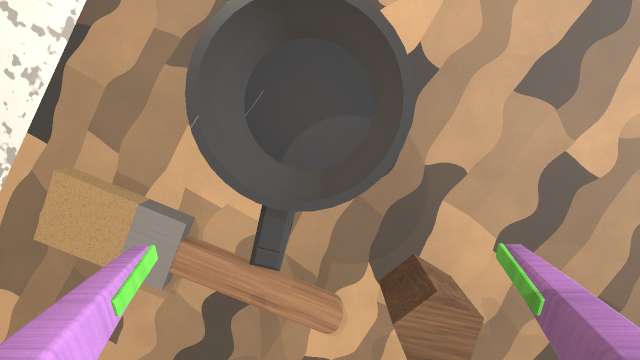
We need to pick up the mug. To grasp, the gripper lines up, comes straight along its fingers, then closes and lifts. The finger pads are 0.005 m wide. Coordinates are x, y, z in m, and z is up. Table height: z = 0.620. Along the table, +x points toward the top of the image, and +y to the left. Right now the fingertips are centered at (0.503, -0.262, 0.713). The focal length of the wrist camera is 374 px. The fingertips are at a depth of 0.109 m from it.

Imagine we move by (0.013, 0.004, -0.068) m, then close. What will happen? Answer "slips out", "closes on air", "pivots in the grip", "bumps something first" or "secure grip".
secure grip
